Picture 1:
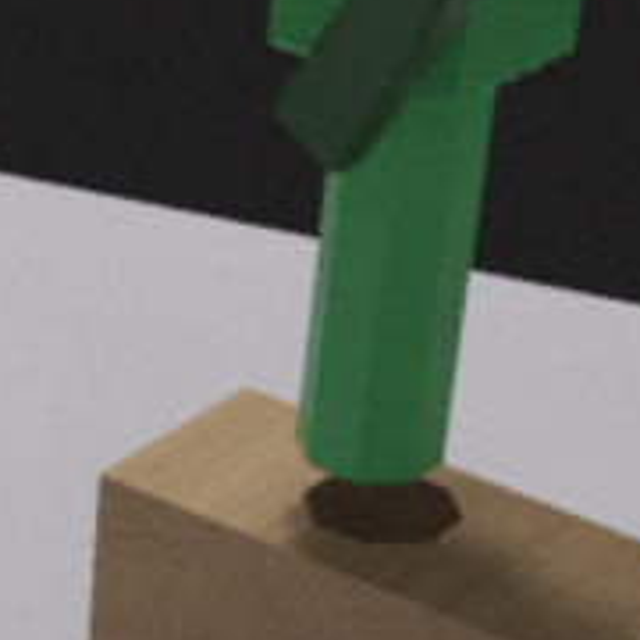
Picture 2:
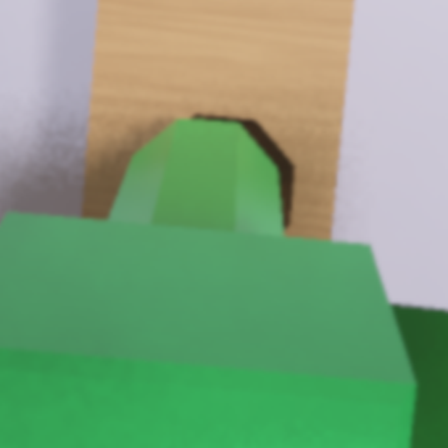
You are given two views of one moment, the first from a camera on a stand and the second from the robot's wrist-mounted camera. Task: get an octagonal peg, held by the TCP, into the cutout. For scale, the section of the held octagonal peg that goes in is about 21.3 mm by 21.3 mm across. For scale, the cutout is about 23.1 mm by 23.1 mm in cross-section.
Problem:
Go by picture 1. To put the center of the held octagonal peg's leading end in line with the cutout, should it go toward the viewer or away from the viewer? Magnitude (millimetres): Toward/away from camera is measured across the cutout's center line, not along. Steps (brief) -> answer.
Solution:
Picture 1: leading end at (368, 456), cutout at (382, 506)
Picture 2: leading end at (202, 188), cutout at (219, 188)
Let g be the gap along the axis, d the offset away from picture 1's camera, and s the offset to the right in picture 1
s ≈ -3.0 mm
In picture 1 it looks 7.2 mm out along the axis: 0.88 g + 0.48 d = 7.2
In picture 2 it looks 0.7 mm out along the axis: 0.29 g - 0.62 d + 0.73 s = 0.7
Solving: g = 8.5 mm, d = -0.7 mm
Answer: 0.7 mm away
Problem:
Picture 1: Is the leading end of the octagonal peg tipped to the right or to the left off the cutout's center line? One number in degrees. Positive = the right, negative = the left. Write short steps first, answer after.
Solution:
Leading end at (368, 456)
50 mm back along its center line: (408, 149)
If it were straight, that would be at (398, 154)
The difference has a component of 9.0 px to the right
At about 6.85 px/mm, that's 9.0 / 6.85 = 1.3 mm
Its back end leans asin(1.3 / 50) = 1° that way, so its leading end points to the left
Answer: -1
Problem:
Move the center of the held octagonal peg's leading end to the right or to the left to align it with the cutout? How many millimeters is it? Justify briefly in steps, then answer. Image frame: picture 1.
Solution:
Leading end at (368, 456), cutout at (382, 506)
Gap along the axis ≈ 8.6 mm
Pushed straight in, it lands at (363, 505)
Its miss has a component of 19.6 px to the left
Scale that way ≈ 6.57 px/mm
Offset = 19.6 / 6.57 = 3.0 mm
Answer: 3.0 mm right
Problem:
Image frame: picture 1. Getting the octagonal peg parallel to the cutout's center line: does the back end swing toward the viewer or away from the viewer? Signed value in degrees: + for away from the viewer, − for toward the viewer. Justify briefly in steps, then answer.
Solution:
If it were straight, the octagonal peg would be seen about 62° from end-on
It's seen about 65° from end-on
Its back end leans 65 - 62 = 3° away from the viewer, so its leading end points toward the viewer
Answer: -3
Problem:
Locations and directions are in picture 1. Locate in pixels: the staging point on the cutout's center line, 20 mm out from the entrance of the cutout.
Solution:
(394, 389)
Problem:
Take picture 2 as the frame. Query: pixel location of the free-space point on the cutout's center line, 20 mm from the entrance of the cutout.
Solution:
(208, 229)
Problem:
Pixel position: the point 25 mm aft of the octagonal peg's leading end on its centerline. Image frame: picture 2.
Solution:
(195, 245)
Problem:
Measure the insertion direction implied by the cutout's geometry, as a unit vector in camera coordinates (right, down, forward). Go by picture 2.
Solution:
[0.06, -0.09, 0.99]
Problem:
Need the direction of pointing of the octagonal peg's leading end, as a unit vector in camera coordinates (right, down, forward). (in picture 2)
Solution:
[0.01, -0.10, 1.00]
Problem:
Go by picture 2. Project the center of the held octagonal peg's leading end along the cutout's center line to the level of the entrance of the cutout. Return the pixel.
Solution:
(207, 173)
